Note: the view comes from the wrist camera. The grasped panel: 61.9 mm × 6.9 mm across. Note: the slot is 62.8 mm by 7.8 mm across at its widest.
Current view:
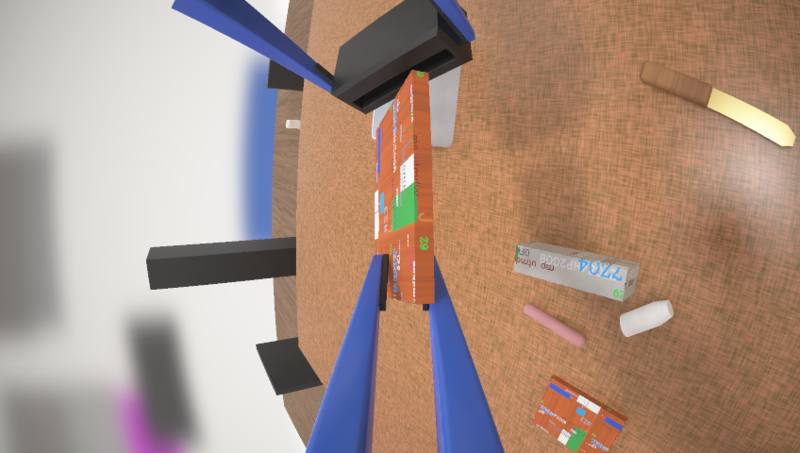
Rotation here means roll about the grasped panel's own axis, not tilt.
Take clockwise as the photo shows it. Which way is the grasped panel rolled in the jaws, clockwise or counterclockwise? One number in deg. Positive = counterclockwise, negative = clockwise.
-17
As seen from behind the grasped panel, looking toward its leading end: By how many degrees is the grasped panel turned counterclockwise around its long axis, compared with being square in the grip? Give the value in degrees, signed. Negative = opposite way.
-17
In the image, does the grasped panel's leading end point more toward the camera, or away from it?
away
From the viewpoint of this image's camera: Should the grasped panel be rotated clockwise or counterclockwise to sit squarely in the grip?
counterclockwise
